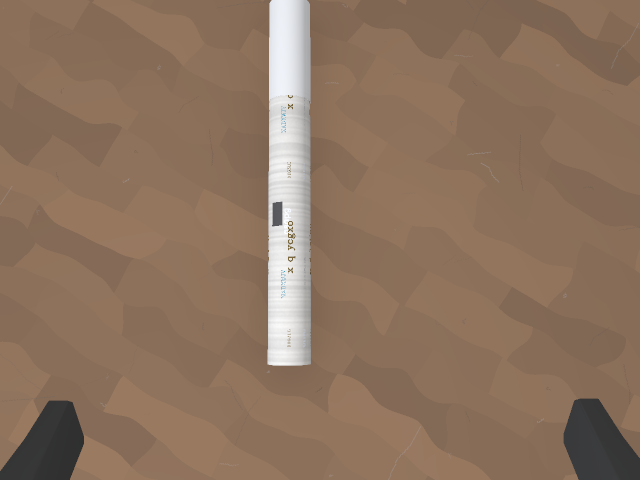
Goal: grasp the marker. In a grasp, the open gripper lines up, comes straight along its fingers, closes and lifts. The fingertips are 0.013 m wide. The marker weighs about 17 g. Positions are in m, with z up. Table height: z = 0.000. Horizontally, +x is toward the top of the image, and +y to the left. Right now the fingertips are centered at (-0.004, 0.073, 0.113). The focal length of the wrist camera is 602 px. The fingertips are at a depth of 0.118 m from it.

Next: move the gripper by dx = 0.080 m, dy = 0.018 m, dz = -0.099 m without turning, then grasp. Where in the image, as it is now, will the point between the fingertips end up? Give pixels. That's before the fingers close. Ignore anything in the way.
(275, 156)

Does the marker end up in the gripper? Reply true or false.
true
